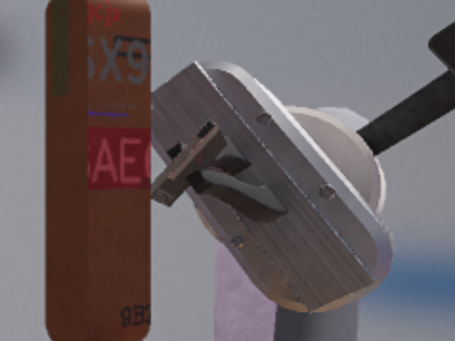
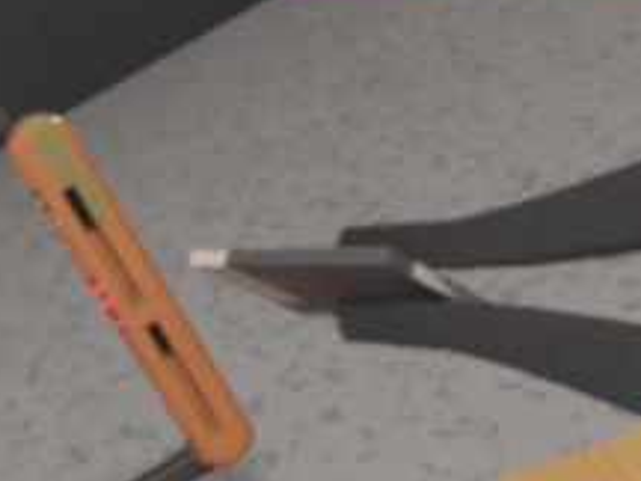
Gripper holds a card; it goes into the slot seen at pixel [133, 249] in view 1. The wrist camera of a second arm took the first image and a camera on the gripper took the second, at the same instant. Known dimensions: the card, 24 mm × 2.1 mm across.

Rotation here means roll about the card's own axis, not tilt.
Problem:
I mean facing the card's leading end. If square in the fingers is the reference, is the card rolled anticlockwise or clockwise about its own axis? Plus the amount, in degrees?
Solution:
Anticlockwise, 17°
